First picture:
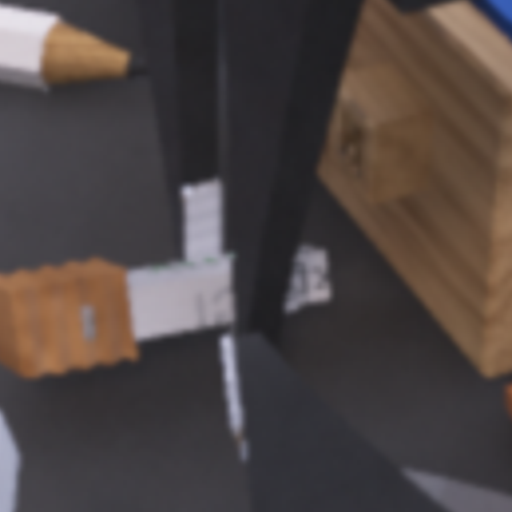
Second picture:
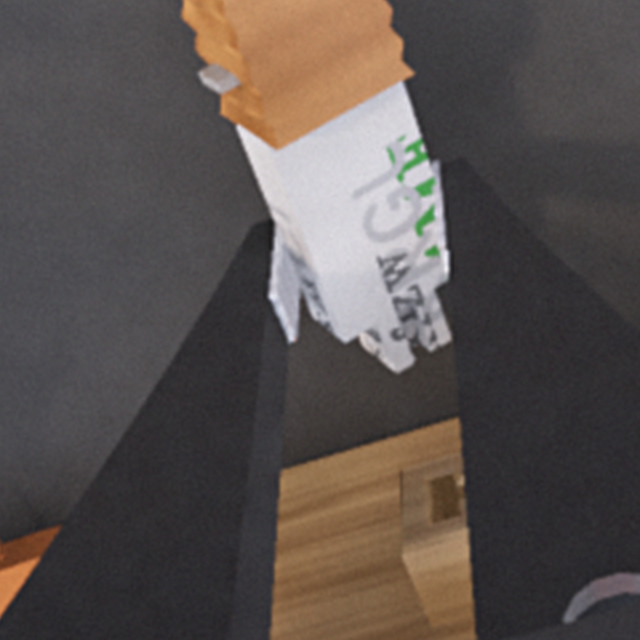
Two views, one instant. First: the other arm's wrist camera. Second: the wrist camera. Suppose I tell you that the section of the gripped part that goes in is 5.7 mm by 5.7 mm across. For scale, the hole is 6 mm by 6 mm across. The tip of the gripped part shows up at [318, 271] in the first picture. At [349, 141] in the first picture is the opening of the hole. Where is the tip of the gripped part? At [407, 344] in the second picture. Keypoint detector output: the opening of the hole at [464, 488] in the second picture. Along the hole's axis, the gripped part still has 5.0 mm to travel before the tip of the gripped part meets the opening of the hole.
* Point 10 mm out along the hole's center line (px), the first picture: [270, 161]
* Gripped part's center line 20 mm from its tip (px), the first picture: [160, 299]
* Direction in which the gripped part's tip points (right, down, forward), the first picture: [0.95, -0.16, 0.28]
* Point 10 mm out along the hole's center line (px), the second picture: [423, 386]
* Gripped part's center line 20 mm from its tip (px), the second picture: [337, 152]
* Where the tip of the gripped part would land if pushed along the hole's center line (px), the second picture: [426, 391]
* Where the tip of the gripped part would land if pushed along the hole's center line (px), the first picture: [356, 261]
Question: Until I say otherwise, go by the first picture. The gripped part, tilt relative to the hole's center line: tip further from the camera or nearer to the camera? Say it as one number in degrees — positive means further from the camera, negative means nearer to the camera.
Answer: 1
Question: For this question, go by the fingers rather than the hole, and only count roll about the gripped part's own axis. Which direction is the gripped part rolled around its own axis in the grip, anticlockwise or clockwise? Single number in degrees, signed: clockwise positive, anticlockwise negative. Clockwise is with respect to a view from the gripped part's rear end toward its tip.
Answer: -29
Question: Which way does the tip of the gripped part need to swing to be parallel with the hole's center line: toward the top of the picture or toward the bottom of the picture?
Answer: Up
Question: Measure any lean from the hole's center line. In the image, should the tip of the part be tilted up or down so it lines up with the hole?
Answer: up
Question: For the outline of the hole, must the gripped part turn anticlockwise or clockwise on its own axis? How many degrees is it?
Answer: 29° clockwise
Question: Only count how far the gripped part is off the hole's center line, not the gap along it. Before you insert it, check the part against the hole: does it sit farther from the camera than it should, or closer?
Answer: Farther
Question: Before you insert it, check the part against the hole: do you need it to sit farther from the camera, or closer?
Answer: Closer
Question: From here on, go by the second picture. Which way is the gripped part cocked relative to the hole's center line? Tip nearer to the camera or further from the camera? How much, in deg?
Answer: 5° further
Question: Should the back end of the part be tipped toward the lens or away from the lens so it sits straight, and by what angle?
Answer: Away from the lens, 5°
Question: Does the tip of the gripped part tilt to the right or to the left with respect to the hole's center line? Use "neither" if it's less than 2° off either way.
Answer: neither
